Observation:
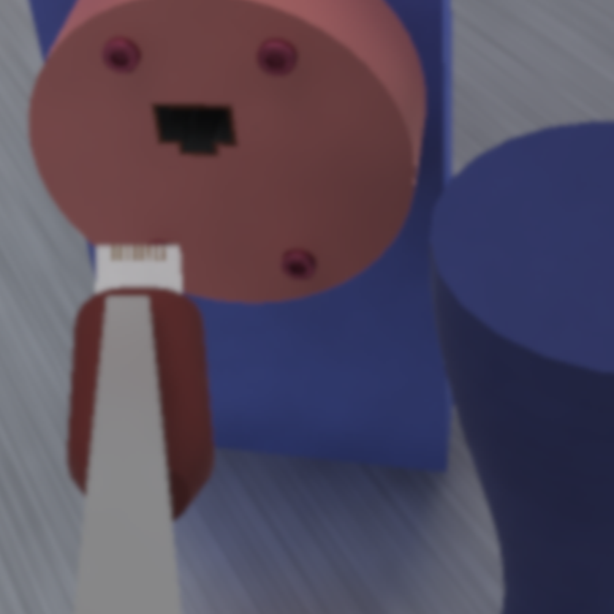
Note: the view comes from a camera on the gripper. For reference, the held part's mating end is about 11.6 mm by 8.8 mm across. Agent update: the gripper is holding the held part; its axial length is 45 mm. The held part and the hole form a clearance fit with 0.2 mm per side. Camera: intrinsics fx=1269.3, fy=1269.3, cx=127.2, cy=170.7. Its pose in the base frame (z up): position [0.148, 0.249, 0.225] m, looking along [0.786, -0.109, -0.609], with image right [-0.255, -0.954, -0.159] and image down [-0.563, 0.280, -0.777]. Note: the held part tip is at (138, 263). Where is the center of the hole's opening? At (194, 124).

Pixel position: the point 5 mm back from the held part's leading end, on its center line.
(138, 284)
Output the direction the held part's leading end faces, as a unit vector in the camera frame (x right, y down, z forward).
[0.00, -0.52, 0.86]
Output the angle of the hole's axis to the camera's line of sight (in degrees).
39.7°
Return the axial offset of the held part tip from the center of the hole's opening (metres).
0.0317 m
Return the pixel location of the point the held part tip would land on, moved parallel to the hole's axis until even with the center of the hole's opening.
(187, 129)
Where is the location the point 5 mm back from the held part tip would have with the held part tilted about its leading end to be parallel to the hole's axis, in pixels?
(129, 288)
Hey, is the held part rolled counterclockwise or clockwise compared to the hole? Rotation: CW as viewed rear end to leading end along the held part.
Clockwise
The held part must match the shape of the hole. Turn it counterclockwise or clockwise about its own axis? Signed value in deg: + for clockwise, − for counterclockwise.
-8.2
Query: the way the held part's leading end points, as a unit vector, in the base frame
[0.96, -0.24, -0.12]
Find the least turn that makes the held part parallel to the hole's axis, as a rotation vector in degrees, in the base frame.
[-4, -6, -16]
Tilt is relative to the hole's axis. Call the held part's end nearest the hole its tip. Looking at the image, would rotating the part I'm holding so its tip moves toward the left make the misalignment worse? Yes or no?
Yes
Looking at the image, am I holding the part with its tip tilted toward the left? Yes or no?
Yes
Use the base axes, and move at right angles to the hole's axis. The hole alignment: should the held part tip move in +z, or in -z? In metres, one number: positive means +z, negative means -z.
0.0010
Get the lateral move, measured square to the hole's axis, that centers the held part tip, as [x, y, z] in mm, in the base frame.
[-0.6, -1.1, 1.0]
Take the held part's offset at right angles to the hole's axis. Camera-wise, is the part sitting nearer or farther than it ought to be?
farther
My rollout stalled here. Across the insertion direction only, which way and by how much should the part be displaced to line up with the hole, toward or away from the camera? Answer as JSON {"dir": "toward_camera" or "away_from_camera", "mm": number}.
{"dir": "toward_camera", "mm": 1.4}
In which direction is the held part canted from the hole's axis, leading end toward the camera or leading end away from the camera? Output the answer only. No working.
Away
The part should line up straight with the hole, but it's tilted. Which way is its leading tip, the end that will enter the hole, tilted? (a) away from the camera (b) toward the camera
a
